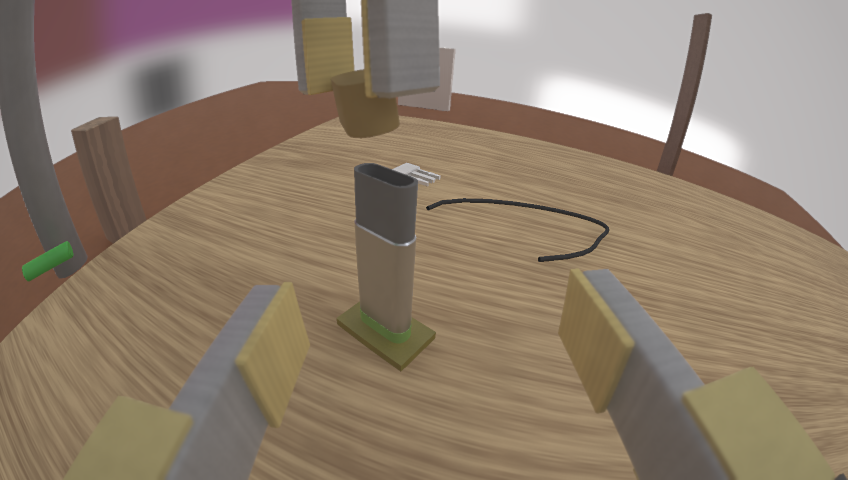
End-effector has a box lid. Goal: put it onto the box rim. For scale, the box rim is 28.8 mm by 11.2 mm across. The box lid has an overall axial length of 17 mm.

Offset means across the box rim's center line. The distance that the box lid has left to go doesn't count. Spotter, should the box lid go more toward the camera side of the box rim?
No
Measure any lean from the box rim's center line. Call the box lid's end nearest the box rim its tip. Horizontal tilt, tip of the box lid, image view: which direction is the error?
Right
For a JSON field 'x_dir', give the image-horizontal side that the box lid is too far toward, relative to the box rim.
left
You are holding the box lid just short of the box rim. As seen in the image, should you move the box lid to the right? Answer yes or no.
Yes
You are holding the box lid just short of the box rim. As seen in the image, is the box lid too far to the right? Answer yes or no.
No
